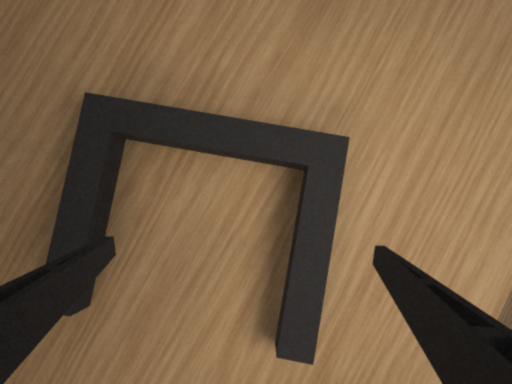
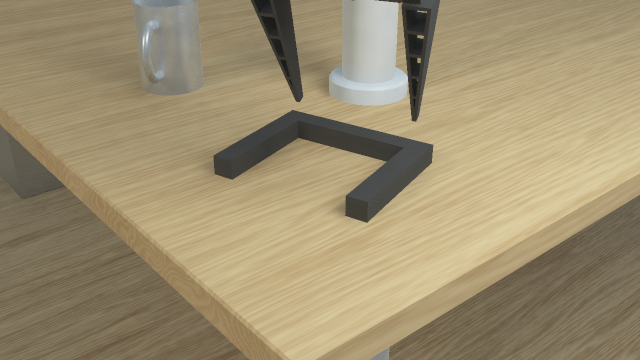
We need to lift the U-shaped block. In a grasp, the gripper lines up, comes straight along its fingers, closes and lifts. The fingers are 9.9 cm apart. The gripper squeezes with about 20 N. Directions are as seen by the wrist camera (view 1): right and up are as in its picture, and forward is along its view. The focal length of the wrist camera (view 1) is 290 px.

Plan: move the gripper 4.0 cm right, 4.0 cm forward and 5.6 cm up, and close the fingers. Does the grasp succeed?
No.

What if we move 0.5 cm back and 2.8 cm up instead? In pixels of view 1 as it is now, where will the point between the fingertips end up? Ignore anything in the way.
(242, 176)
